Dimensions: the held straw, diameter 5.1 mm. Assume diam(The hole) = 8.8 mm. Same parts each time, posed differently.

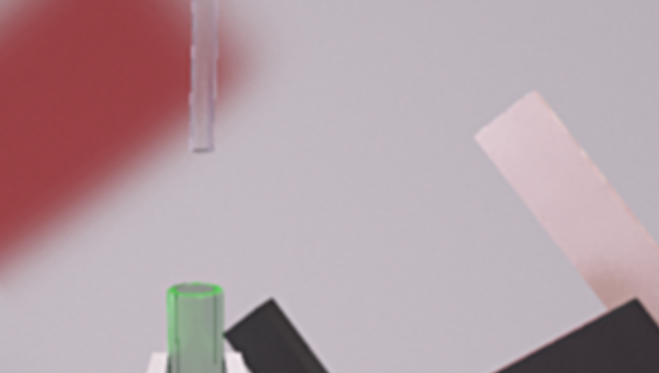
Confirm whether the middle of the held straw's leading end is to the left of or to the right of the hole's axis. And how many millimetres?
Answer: 1.8 mm right

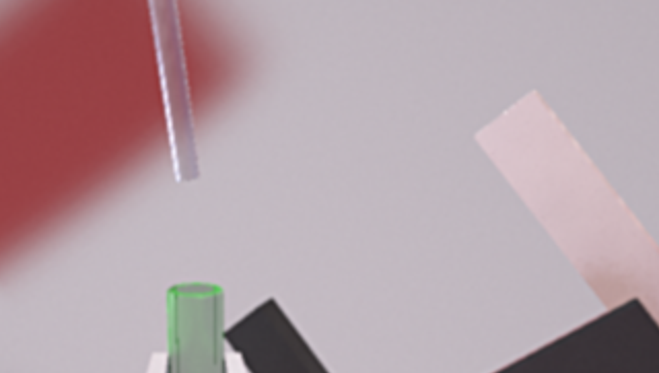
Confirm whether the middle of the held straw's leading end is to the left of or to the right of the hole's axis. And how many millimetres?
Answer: 1.2 mm left

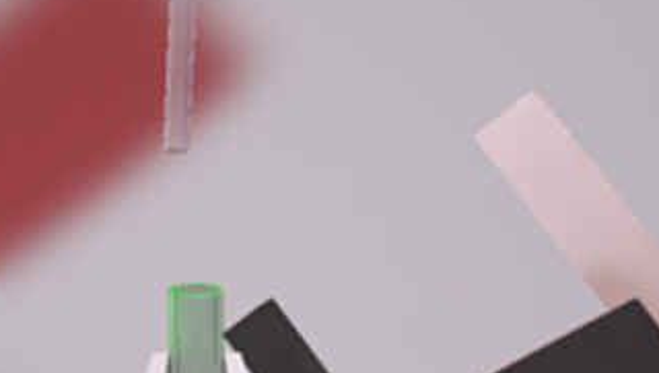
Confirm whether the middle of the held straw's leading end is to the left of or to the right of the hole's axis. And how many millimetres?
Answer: 3.5 mm left

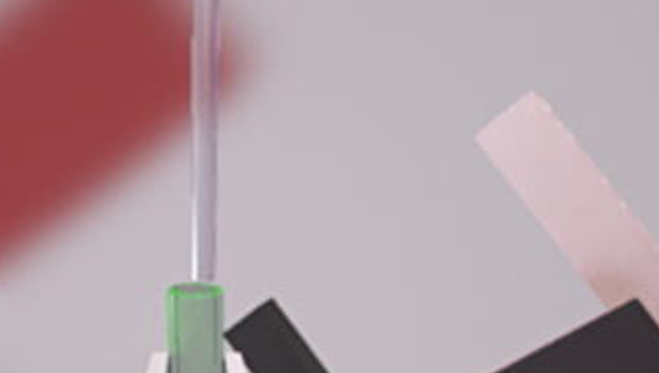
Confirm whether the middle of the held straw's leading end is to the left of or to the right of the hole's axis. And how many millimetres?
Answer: 1.9 mm right

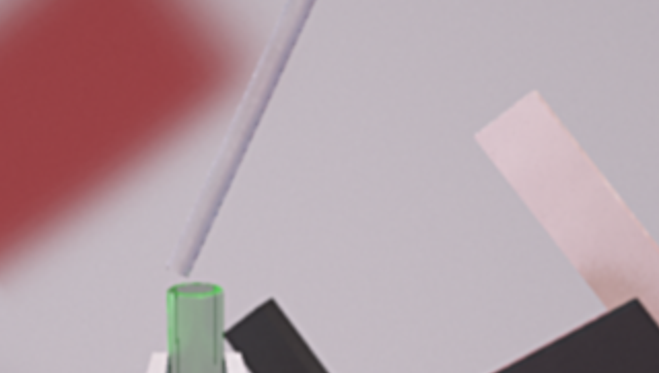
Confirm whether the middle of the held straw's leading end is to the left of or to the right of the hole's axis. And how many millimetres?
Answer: 3.8 mm left
